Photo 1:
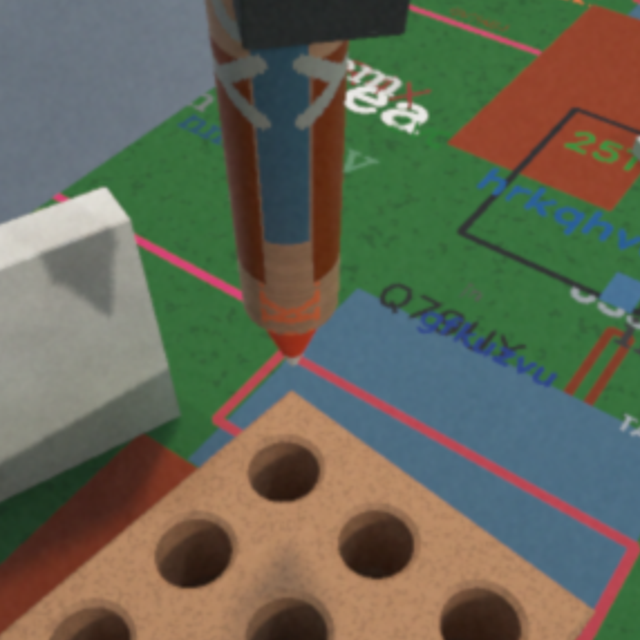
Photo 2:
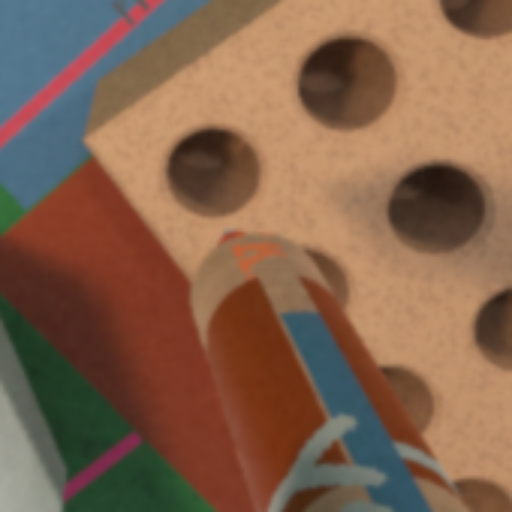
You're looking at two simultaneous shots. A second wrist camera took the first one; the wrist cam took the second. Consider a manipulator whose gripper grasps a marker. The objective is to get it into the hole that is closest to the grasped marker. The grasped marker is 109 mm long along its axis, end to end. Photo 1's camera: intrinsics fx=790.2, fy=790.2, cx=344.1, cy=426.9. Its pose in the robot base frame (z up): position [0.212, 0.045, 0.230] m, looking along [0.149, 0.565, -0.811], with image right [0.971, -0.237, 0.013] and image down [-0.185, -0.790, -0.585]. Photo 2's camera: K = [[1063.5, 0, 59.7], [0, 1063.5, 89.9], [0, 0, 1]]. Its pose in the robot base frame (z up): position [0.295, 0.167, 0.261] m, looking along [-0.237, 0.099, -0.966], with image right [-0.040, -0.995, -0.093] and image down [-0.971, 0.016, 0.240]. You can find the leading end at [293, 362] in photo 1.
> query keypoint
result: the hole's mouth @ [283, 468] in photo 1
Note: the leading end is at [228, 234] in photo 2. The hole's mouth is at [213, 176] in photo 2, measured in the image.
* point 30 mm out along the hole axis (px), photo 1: [277, 398]
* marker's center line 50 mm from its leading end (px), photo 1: [286, 191]
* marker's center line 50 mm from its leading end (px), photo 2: [301, 393]
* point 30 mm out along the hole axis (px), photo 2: [221, 230]
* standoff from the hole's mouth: 42 mm
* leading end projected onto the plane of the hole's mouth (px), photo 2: [215, 156]
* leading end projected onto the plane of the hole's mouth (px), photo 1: [299, 466]
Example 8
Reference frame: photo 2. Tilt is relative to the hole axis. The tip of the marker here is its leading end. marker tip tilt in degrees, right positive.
-6
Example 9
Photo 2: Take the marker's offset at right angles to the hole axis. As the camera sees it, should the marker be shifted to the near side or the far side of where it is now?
the far side
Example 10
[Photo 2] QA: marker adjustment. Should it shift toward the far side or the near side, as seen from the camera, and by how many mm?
Far side, 4 mm
